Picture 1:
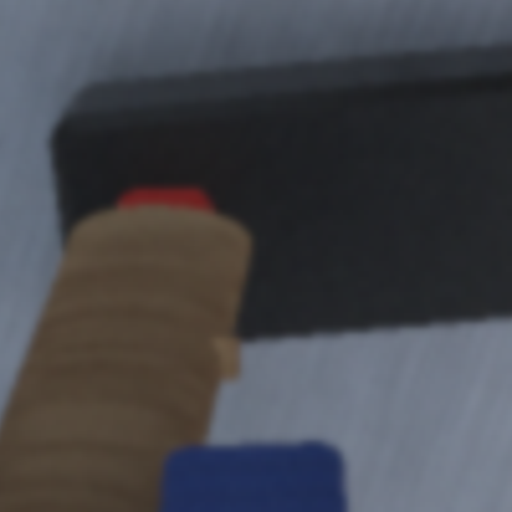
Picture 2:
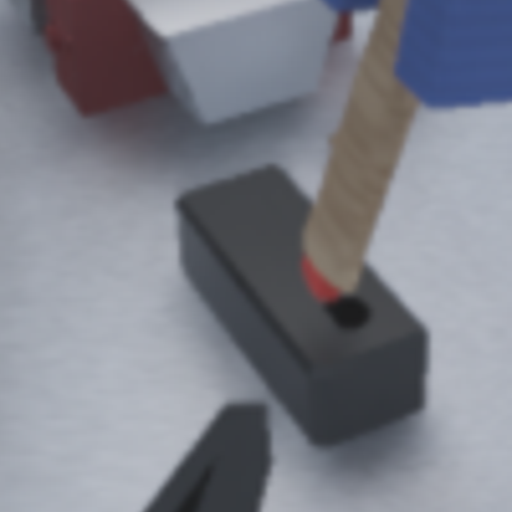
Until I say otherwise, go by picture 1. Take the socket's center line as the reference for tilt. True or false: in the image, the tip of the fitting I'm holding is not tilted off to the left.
True
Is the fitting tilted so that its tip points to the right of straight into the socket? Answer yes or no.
yes
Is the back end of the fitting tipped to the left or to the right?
left
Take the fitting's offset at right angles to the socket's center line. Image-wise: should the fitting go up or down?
Down
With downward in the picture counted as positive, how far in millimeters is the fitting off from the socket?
-4 mm
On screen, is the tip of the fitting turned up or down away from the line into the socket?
up
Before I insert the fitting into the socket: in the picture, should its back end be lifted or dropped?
Lifted
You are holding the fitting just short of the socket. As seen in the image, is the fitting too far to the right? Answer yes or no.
No
